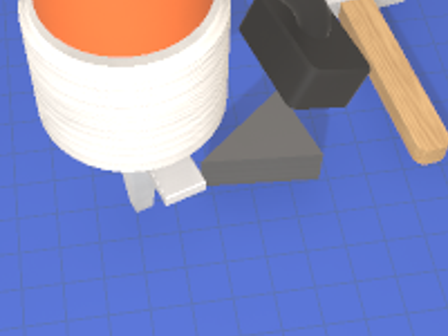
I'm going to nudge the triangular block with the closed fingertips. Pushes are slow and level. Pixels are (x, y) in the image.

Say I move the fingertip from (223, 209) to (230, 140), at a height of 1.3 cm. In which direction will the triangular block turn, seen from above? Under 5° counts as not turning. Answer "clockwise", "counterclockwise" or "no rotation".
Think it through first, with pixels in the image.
In the image, it goes mostly up.
The center of mass is at (266, 147).
The push's line passes left of the center of mass.
Pushing up, left of the center of mass, turns it clockwise.
Answer: clockwise
